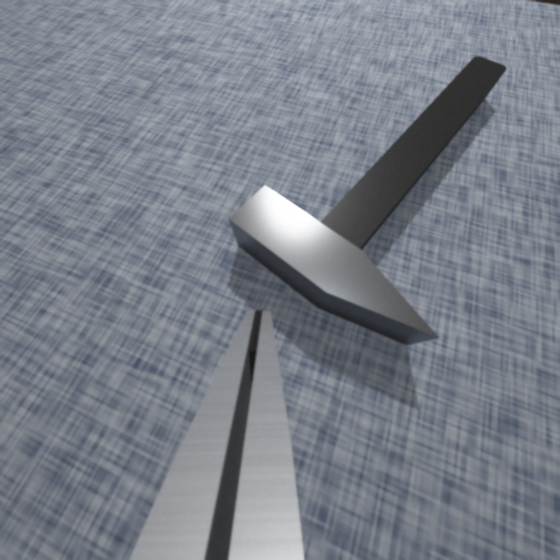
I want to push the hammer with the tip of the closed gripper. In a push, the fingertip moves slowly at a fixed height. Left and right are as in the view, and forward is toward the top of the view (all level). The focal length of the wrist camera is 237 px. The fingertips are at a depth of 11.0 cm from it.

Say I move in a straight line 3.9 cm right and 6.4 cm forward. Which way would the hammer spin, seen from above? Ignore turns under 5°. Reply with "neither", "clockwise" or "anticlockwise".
clockwise

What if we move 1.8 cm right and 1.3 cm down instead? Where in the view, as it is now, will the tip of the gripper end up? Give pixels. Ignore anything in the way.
[297, 330]
